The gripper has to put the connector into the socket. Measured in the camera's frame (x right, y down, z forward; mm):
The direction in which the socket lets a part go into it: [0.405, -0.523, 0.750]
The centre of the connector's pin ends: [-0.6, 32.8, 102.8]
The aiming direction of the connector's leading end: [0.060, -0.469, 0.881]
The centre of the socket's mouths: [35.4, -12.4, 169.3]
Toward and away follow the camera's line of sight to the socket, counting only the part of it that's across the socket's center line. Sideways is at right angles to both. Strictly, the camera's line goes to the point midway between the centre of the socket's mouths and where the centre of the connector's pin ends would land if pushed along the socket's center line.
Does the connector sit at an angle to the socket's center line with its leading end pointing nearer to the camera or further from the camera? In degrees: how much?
Further, 13°
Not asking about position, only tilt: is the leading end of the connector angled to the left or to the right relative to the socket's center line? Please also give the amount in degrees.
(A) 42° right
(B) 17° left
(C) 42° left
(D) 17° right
B
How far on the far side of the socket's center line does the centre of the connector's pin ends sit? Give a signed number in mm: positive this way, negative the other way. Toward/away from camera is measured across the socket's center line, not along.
-0.7
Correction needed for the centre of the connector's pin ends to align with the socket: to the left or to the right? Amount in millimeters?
Right, 0.6 mm
